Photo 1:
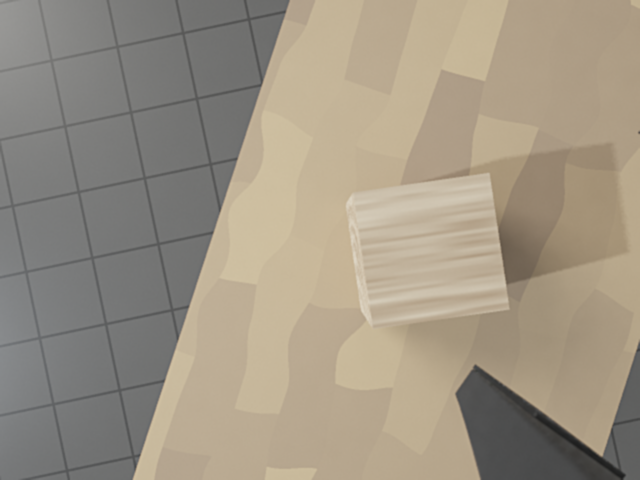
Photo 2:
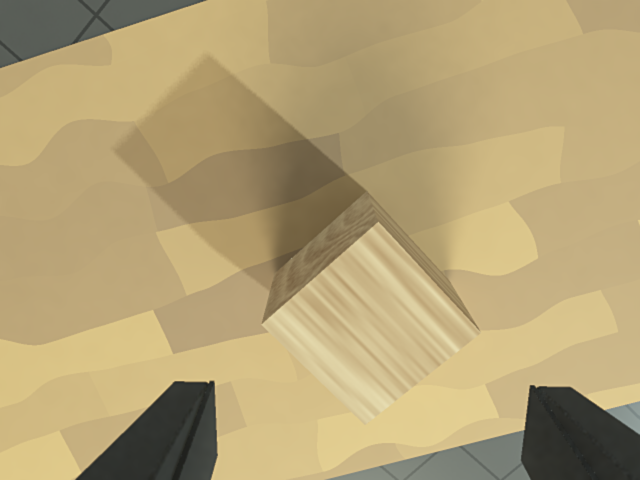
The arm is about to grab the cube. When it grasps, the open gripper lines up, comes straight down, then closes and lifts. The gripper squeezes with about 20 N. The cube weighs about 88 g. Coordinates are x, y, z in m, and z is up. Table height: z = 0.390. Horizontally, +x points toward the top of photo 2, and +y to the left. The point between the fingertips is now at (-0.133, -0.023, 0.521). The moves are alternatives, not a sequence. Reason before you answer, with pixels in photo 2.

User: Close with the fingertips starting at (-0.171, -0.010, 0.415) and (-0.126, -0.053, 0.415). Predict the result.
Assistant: Open fingertips: (315, 351) and (429, 242)
Their height above the table: 0.025 m
Way in: clear.
The fingers overlap it by 0.027 m from their tips.
Width at the pads: 0.052 m
Once gripped, the pads press on it head-on.
Weight: about 88 g
Center of mass: (366, 300), 0.001 m horizontally from the middle of where it's gripped
The pads can hold that.
Answer: It's held firmly, and lifts cleanly.

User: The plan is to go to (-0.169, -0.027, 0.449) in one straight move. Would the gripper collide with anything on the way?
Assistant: Path of the gripper's tip: (370, 420) to (363, 392)
Height above the table: 0.131 m to 0.059 m
Nothing is in the way.
Answer: No.

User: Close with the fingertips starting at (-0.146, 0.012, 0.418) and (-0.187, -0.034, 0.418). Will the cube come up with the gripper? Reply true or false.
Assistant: Open fingertips: (255, 294) and (374, 393)
Their height above the table: 0.028 m
Way in: clear.
The fingers overlap it by 0.024 m from their tips.
Width at the pads: 0.052 m
Once gripped, the pads press on it head-on.
Weight: about 88 g
Center of mass: (366, 300), 0.025 m horizontally from the middle of where it's gripped
The pads can hold that.
Answer: true

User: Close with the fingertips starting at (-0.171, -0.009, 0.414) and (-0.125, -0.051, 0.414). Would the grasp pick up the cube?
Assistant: Open fingertips: (311, 350) and (424, 240)
Their height above the table: 0.024 m
Way in: clear.
The fingers overlap it by 0.028 m from their tips.
Width at the pads: 0.053 m
Once gripped, the pads press on it head-on.
Weight: about 88 g
Center of mass: (366, 300), 0.001 m horizontally from the middle of where it's gripped
The pads can hold that.
Answer: Yes.

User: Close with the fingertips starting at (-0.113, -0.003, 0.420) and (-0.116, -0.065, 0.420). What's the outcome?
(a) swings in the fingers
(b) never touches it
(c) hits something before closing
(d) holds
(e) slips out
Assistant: Open fingertips: (293, 211) and (465, 220)
Their height above the table: 0.030 m
Way in: clear.
The fingers overlap it by 0.023 m from their tips.
They meet a corner or a slope.
That's too steep for friction to hold.
Answer: e
